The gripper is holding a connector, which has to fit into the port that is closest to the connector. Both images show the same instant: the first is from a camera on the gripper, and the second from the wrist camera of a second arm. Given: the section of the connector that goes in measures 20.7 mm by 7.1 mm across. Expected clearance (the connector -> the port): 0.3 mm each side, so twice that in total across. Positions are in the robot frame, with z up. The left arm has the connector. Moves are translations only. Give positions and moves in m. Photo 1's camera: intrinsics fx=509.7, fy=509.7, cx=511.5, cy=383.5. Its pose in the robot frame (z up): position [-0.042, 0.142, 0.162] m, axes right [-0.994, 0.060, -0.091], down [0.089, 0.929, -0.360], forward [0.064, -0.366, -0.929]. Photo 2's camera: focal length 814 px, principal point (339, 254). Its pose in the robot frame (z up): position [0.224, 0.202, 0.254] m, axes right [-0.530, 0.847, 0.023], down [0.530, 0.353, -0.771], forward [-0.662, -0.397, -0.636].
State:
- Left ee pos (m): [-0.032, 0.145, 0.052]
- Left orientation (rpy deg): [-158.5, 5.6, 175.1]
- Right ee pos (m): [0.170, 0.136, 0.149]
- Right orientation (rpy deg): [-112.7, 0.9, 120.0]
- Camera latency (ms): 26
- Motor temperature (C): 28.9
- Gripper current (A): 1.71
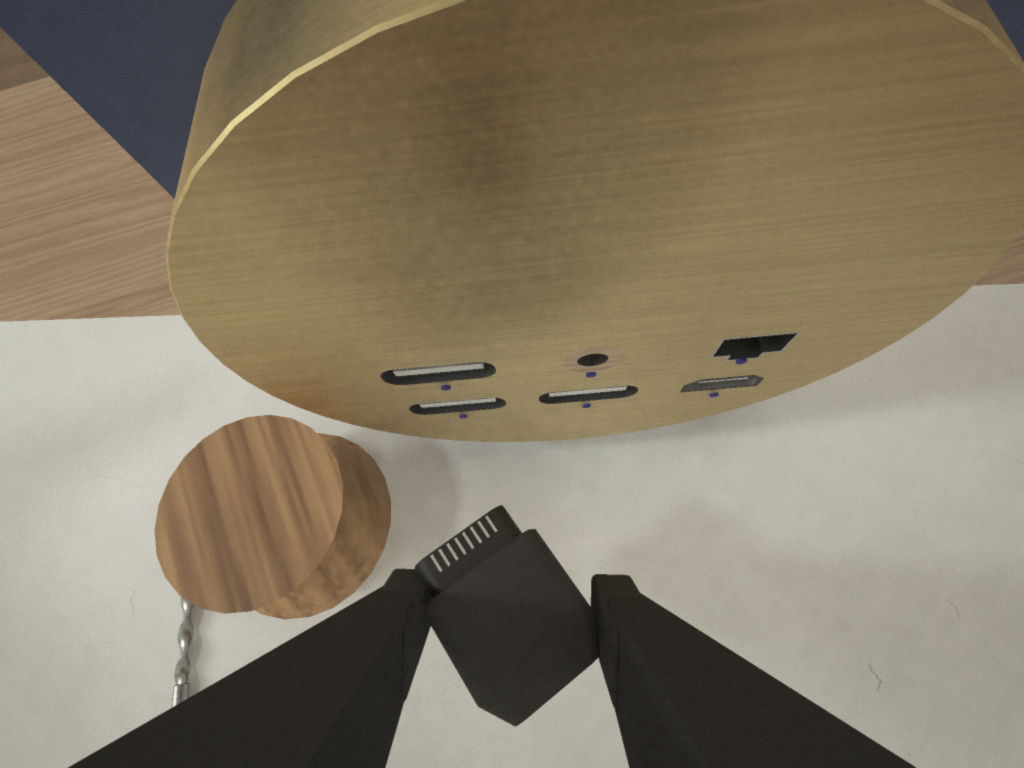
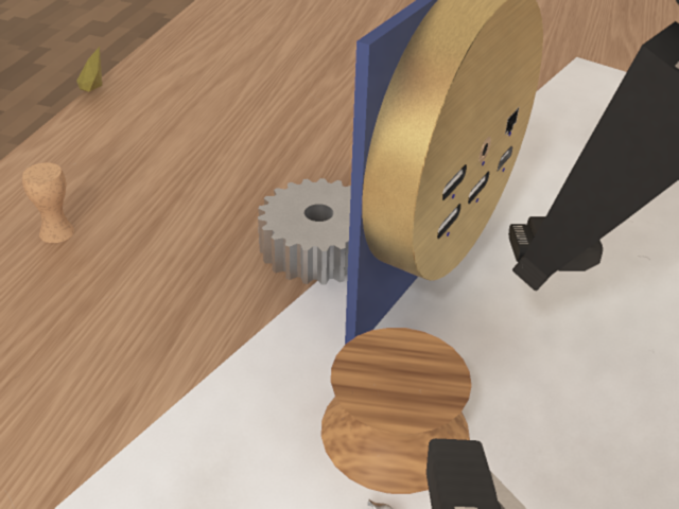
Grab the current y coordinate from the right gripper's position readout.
0.136 m
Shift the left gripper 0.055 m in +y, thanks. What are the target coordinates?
[-0.032, 0.200, 0.052]
